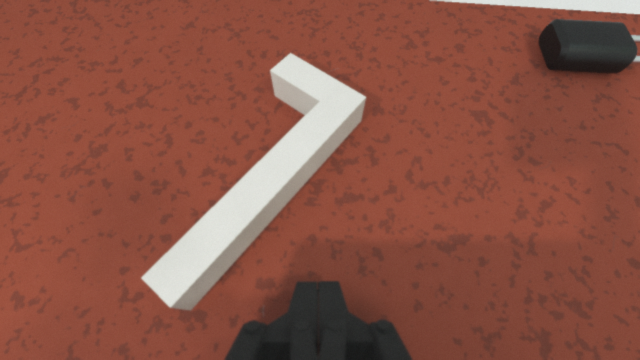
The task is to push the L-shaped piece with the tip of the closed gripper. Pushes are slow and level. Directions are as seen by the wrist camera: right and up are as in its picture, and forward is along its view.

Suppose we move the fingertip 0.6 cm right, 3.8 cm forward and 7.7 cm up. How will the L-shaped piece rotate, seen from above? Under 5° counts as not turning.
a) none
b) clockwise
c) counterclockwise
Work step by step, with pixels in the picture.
The push goes from (318, 295) to (328, 124).
In the picture, it goes mostly up.
The center of mass is at (281, 160).
The push's line passes right of the center of mass.
Pushing up, right of the center of mass, turns it counterclockwise.
Answer: c

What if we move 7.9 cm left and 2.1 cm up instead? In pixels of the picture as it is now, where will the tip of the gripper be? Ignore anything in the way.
(124, 243)

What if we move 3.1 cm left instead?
(241, 295)

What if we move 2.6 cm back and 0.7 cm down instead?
(317, 347)
